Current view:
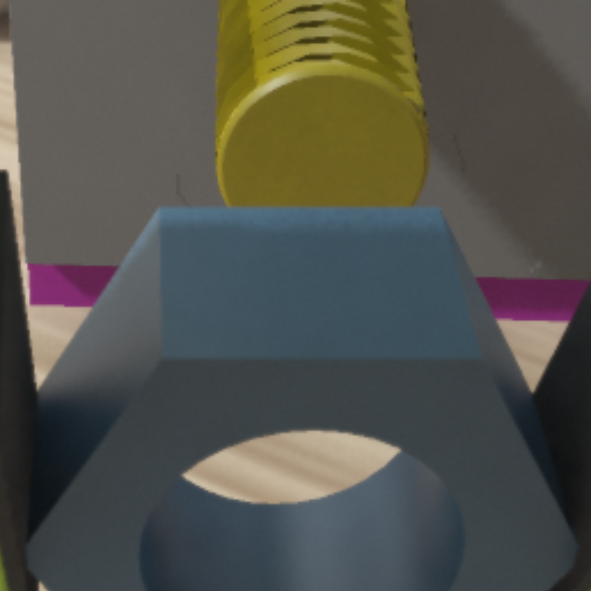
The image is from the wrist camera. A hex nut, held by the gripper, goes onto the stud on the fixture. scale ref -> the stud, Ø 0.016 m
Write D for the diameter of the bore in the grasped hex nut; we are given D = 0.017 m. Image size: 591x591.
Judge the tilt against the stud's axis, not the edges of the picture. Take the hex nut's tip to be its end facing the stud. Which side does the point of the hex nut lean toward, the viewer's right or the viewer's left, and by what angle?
The viewer's left, 3°
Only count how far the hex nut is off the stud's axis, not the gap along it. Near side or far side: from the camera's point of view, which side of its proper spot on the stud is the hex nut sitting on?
Near side
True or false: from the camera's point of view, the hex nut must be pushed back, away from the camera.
True
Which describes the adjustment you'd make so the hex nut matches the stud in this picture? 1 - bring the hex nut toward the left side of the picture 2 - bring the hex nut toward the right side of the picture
2
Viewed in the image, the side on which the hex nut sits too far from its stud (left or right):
Left
